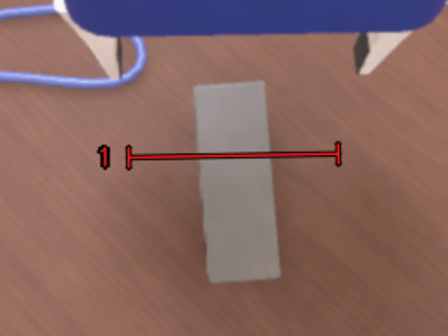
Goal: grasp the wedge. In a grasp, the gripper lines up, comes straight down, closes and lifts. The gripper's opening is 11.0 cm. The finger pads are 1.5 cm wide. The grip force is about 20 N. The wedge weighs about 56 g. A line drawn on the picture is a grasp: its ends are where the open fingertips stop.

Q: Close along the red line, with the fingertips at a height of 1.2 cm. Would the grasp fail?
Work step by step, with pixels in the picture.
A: Open fingertips: (128, 157) and (338, 153)
Way in: clear.
The fingers overlap it by 1.4 cm from their tips.
Width at the pads: 3.6 cm
Once gripped, the pads press on it head-on.
Weight: about 56 g
Center of mass: (233, 161), 0.3 cm horizontally from the middle of where it's gripped
The pads can hold that.
Answer: No
